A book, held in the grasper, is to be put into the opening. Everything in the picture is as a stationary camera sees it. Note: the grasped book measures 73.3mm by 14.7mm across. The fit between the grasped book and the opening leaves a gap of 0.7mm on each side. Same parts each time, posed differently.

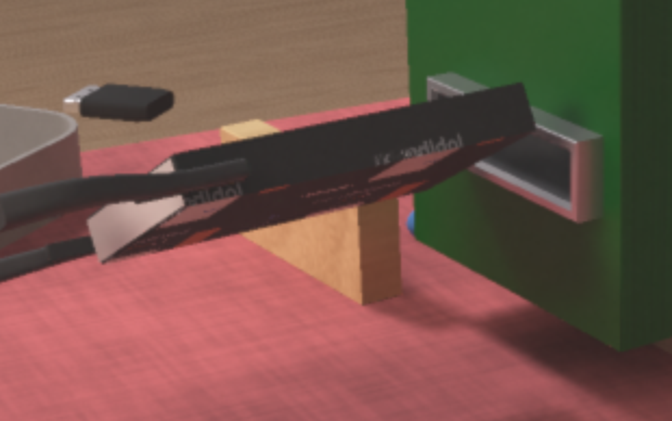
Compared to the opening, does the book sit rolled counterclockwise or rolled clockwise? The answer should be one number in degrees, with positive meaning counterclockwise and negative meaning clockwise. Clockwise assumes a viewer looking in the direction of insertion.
+30

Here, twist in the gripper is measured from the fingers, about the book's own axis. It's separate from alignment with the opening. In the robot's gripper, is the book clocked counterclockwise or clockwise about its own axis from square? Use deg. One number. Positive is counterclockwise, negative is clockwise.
+1

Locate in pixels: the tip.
(474, 138)

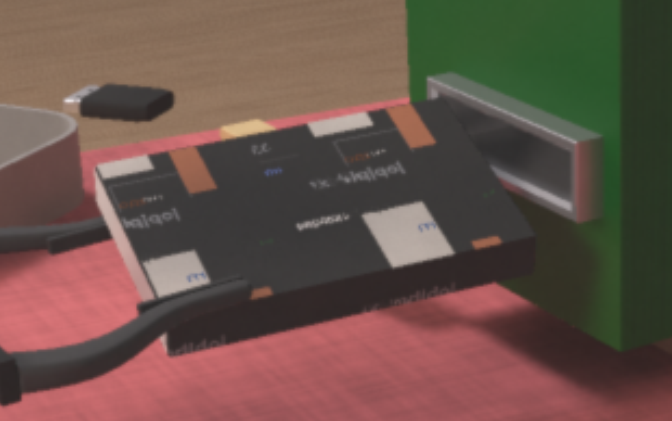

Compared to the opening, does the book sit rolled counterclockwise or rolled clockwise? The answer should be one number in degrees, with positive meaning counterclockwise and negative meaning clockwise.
-18

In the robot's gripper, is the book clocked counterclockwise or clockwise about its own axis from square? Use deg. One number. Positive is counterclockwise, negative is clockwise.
-18

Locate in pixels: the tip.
(488, 182)

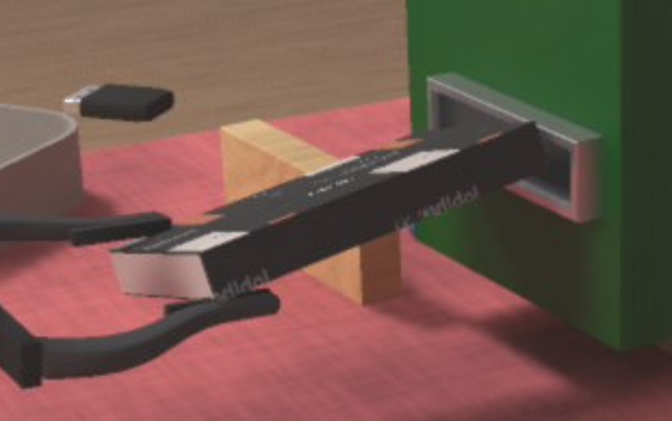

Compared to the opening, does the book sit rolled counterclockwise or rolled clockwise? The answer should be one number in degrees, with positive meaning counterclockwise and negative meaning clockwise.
+17

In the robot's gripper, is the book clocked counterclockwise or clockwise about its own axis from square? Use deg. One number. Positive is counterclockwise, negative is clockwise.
+19

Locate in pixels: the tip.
(483, 148)

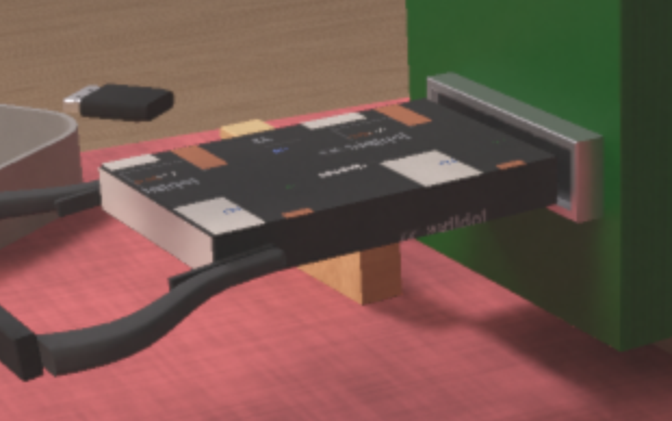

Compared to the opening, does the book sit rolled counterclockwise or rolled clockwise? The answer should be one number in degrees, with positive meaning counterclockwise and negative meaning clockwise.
0

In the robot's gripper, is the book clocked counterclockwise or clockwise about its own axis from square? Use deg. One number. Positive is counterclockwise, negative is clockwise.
0

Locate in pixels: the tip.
(490, 148)

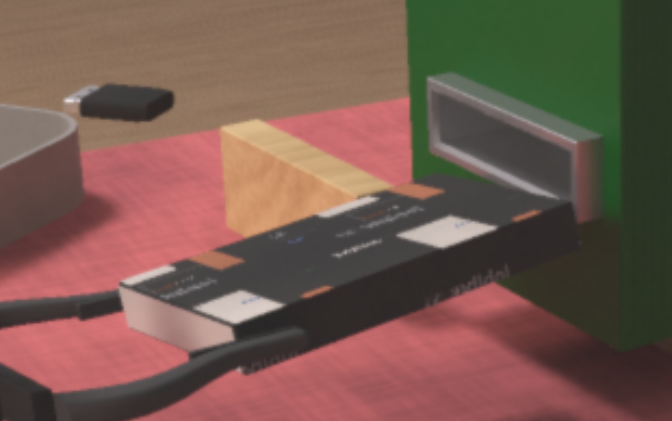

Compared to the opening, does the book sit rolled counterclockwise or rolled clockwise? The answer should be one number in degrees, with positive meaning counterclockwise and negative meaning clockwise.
+8

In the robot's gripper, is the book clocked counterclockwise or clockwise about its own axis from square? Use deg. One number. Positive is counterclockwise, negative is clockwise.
0

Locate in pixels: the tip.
(507, 208)

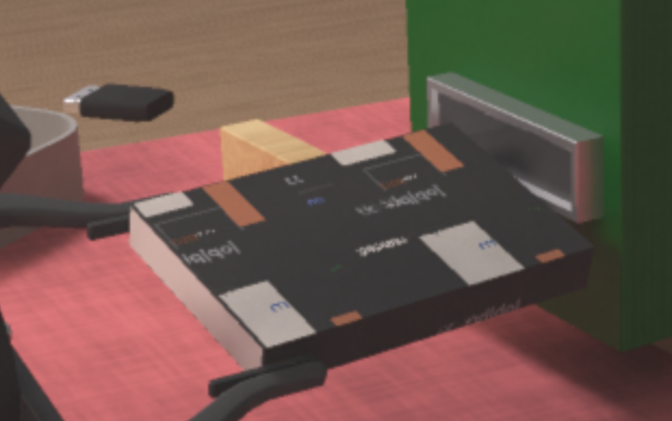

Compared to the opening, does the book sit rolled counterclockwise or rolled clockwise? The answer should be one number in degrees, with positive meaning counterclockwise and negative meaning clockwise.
-17

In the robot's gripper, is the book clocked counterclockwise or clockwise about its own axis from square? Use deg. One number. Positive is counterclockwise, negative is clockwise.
0

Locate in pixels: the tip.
(519, 202)

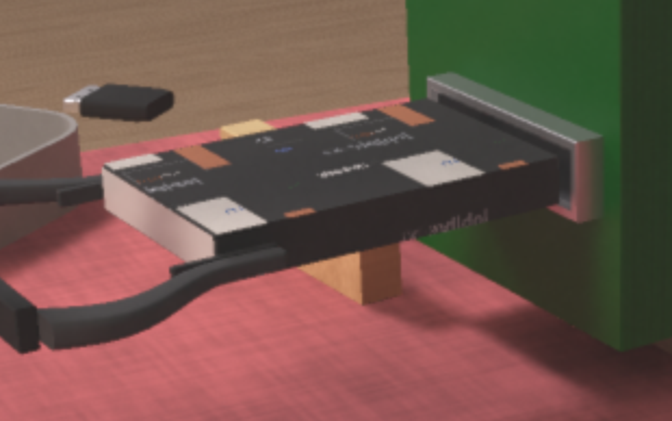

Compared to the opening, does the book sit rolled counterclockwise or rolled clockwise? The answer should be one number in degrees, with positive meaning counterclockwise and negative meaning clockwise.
0

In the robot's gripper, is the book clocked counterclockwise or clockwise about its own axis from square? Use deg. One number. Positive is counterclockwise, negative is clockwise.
0

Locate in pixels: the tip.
(493, 148)
